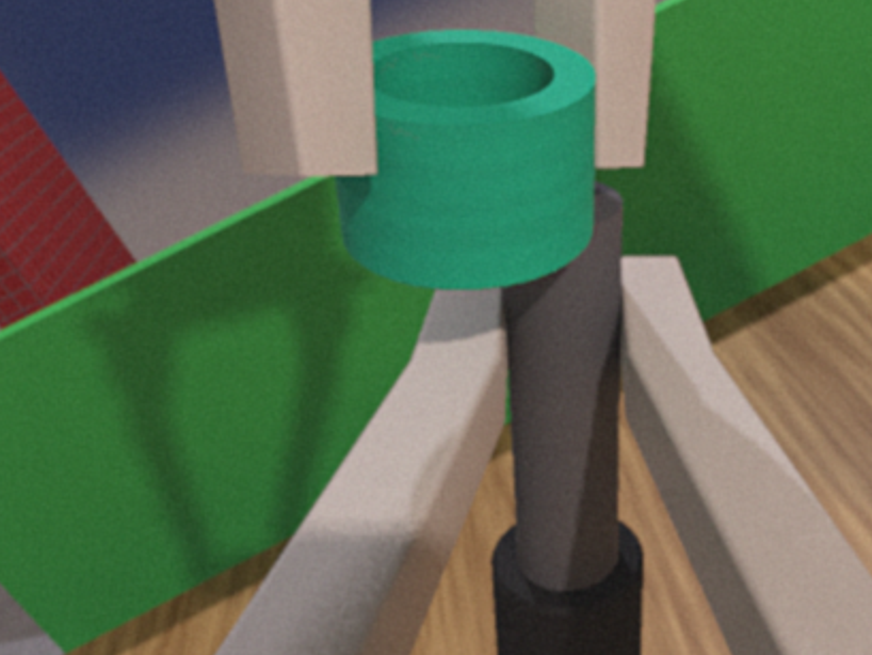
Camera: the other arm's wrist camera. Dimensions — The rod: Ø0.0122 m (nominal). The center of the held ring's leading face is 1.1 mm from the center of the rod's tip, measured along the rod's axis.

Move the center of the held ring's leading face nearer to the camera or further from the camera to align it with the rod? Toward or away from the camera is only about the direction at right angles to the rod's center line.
Further
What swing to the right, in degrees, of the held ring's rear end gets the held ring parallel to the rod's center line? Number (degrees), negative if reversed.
-1
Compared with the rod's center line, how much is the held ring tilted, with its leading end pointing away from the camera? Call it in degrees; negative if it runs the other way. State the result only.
3
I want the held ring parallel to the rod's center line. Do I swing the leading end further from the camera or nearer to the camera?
Nearer
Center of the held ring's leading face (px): (469, 227)
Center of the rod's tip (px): (561, 201)
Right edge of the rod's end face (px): (621, 199)
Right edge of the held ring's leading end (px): (592, 225)
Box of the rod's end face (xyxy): [500, 177, 622, 227]
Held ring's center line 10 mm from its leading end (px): (465, 126)
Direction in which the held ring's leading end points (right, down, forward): [-0.05, 0.85, 0.52]
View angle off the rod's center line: 66 deg
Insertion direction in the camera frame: [-0.03, 0.87, 0.49]
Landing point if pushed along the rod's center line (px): (470, 238)
